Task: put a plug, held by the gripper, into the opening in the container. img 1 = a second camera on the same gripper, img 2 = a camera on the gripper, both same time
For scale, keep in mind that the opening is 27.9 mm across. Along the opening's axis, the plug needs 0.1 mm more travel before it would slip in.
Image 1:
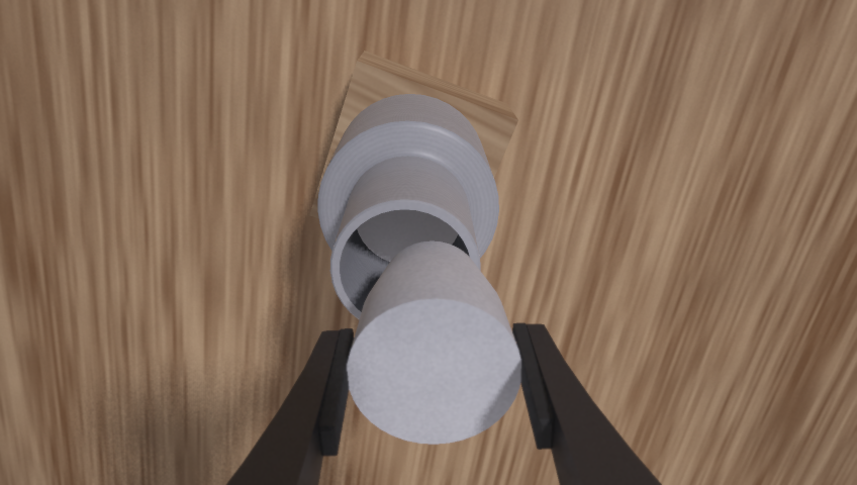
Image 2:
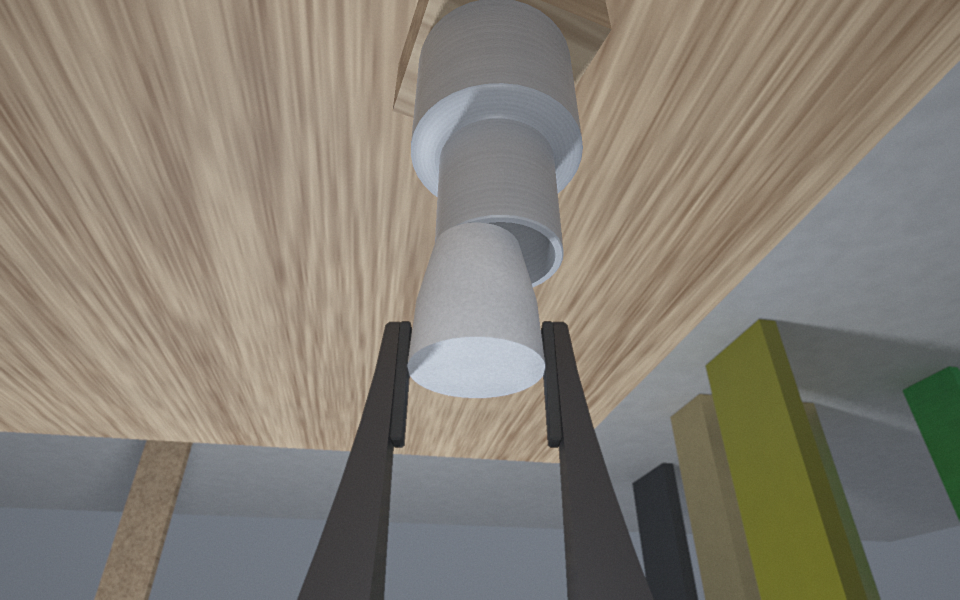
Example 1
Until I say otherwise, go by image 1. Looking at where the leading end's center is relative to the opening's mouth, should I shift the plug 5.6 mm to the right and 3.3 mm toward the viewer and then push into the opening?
No. That move goes the wrong way. Shift the plug 5.6 mm to the left and 3.3 mm toward the viewer. Then push it straight in.
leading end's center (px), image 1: (431,285)
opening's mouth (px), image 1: (405,271)
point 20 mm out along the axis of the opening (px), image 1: (402,320)
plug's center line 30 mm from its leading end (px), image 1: (434,368)
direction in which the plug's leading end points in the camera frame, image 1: [-0.01, -0.40, 0.92]
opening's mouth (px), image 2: (498,259)
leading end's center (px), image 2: (476,250)
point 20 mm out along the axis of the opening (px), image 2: (500,329)
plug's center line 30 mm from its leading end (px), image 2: (476,362)
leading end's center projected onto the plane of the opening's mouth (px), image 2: (476,250)
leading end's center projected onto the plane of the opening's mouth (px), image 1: (431,285)
